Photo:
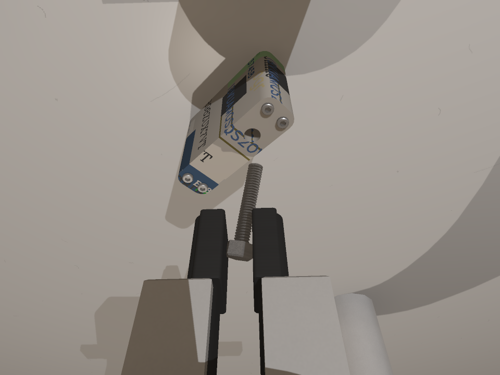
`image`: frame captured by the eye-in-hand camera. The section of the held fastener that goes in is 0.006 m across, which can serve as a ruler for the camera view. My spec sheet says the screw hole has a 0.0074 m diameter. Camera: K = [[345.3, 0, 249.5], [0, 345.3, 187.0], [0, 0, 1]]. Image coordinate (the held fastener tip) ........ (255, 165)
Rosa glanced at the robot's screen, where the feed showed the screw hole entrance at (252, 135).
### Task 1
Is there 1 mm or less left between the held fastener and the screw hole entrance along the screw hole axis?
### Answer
no
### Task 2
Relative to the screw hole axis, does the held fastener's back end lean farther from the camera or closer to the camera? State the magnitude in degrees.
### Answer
farther, 25.5°
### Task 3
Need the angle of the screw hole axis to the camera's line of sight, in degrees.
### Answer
34.5°
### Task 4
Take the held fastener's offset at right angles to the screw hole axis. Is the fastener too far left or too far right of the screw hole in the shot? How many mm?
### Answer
Right, 1.1 mm
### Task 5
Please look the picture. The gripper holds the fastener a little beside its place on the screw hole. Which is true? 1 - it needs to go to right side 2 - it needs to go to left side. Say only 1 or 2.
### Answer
2
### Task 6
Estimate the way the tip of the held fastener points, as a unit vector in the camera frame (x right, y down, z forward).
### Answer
[0.18, -0.92, 0.36]
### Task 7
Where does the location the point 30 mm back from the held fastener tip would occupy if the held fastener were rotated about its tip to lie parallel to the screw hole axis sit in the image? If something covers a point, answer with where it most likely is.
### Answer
(257, 222)
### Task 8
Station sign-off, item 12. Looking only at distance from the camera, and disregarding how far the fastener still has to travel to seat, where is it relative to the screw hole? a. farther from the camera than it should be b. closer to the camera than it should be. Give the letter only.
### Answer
a
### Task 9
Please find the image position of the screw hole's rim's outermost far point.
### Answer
(252, 142)
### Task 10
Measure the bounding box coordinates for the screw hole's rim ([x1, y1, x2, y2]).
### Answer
[244, 128, 260, 142]
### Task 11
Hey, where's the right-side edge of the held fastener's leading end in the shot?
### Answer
(263, 167)
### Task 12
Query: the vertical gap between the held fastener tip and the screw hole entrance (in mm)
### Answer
19.8 mm
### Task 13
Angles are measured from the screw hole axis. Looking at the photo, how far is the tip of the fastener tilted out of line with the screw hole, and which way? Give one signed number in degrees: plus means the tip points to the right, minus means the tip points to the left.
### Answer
11.6°
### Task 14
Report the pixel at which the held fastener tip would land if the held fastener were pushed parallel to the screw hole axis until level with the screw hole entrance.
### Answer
(254, 137)
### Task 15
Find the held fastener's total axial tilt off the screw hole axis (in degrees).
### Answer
27.9°
